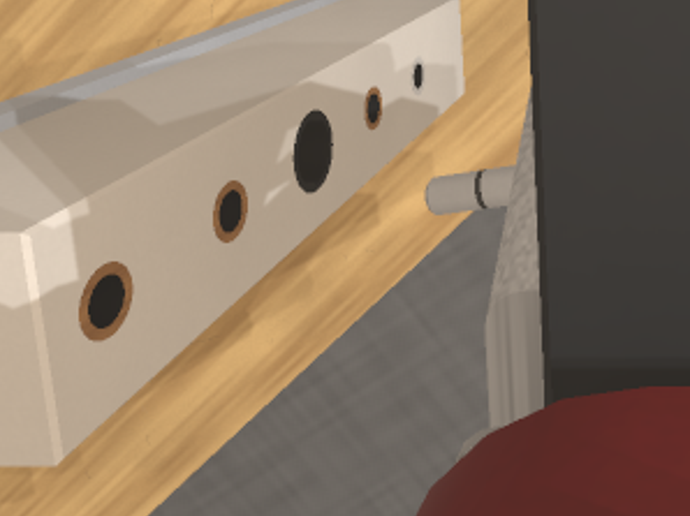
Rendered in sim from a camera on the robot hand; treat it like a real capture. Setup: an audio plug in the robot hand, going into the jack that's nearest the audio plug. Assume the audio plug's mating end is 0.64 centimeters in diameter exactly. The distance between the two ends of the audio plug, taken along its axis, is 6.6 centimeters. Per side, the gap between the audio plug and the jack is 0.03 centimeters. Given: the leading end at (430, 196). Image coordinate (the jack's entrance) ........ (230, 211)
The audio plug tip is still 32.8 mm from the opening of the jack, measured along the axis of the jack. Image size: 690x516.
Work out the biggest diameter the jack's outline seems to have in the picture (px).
43
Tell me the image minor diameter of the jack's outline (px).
23
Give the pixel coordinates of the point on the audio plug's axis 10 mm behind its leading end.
(488, 188)
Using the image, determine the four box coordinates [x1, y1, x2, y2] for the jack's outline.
[218, 190, 242, 232]
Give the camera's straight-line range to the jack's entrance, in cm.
17.2 cm
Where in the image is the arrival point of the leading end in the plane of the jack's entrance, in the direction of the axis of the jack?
(234, 196)
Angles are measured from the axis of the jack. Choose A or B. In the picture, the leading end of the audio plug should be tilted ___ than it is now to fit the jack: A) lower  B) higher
B
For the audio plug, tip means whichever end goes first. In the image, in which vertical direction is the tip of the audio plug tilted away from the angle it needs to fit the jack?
Down
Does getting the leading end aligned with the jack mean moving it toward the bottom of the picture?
Yes
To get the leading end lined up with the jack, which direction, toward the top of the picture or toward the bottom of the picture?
Down
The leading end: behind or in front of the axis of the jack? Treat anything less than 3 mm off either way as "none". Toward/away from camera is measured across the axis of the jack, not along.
none
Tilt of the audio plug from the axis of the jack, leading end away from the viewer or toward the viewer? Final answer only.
Away
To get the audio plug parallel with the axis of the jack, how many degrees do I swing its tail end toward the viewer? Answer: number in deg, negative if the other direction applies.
-7
